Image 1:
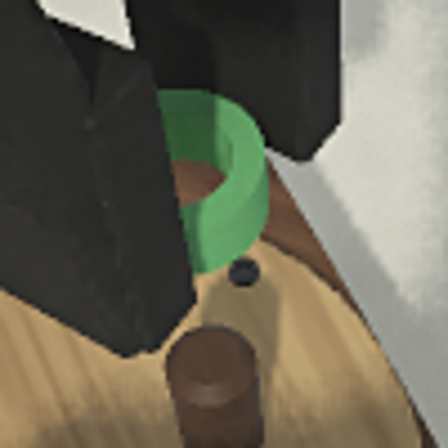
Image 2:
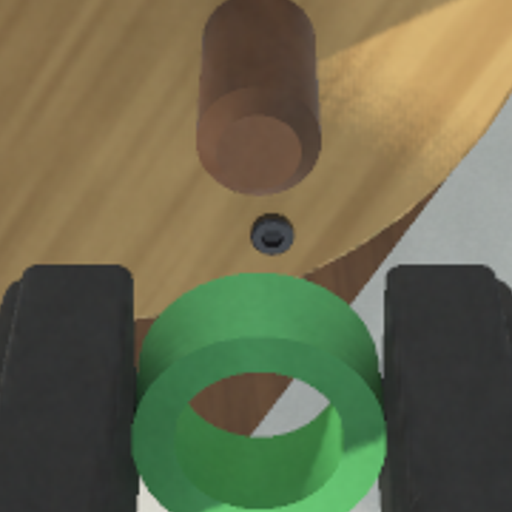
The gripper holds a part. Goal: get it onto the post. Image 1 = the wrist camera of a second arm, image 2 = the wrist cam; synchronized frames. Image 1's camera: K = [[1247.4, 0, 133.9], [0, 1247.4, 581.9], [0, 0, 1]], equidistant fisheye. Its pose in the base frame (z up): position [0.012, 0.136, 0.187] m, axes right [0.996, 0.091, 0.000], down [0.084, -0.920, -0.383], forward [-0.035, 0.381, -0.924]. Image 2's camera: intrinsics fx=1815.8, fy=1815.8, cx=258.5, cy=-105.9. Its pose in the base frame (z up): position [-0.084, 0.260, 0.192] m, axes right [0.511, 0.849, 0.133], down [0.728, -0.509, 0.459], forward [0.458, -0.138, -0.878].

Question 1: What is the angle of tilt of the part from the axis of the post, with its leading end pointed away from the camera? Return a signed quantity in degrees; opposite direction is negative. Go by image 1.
0
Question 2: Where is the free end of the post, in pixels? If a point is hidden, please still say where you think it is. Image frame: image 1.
[209, 357]
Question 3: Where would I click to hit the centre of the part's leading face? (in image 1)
[179, 206]
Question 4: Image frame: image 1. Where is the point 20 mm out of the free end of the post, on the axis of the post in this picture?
[192, 272]
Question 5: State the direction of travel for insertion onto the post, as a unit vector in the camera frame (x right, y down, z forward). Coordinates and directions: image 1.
[0.14, 0.32, 0.93]
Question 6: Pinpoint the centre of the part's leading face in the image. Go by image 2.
[258, 371]
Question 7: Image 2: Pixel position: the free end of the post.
[258, 152]
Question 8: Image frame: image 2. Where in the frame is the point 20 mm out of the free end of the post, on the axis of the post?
[258, 274]
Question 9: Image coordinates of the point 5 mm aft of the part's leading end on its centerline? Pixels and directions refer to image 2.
[258, 413]
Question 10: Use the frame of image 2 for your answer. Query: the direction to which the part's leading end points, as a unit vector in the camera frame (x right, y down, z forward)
[0.00, -0.39, 0.92]
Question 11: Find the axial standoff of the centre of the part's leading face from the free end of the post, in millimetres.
33.1 mm
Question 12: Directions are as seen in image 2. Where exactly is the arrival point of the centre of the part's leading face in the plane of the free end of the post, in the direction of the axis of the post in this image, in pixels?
[258, 152]
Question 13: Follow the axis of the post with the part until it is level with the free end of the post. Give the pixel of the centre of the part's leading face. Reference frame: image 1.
[209, 357]
